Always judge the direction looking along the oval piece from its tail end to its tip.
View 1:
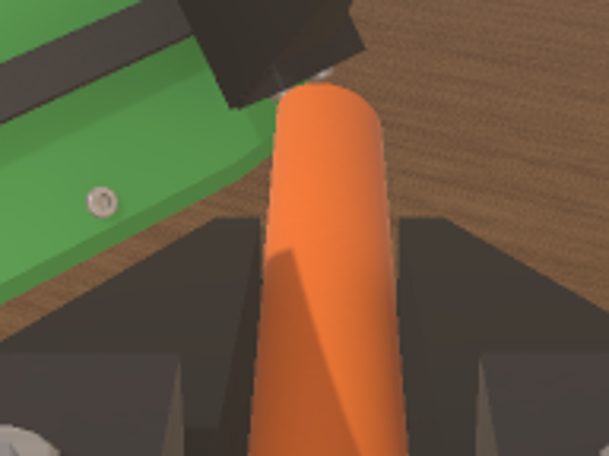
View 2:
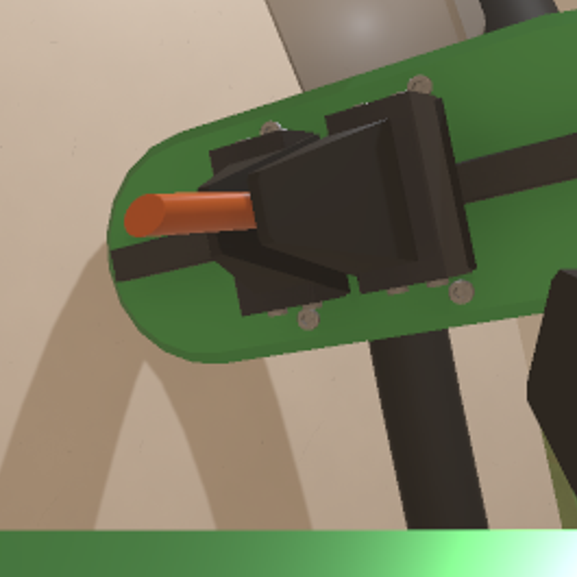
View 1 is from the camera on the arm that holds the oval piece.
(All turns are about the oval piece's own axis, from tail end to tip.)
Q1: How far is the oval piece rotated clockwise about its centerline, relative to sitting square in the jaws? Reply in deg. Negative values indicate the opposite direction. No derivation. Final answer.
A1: 22.2
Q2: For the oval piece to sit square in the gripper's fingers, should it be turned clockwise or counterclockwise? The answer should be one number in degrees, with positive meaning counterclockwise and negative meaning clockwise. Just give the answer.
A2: 22.2
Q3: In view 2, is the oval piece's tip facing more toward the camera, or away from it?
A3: Toward
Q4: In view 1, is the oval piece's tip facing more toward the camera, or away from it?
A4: Away
